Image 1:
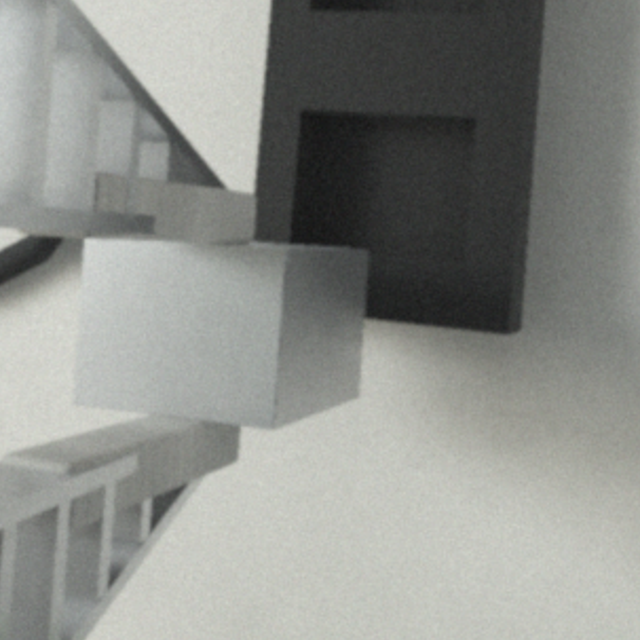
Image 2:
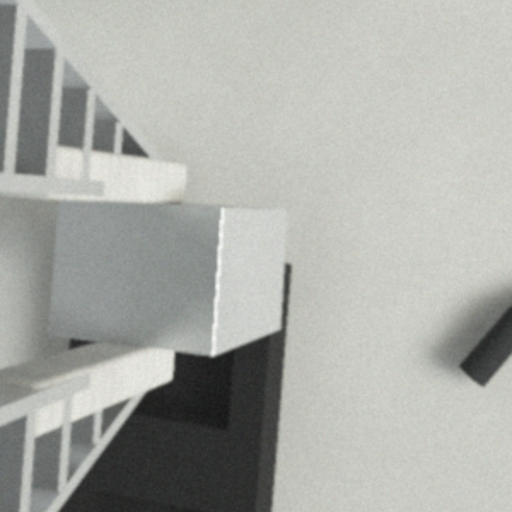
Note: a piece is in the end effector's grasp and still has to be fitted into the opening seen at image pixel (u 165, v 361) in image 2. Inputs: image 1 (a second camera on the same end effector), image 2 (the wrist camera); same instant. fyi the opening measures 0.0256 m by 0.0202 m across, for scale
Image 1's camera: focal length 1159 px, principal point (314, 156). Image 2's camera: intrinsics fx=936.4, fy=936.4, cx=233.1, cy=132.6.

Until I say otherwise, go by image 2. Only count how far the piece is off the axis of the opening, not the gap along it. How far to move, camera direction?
16 mm away from the camera.
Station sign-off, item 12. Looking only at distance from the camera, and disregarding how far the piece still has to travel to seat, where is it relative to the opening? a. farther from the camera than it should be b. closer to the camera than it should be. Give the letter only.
b
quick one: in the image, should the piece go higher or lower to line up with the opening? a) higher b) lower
b
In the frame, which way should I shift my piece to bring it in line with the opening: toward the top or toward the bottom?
bottom
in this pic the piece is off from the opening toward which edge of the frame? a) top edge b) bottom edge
a
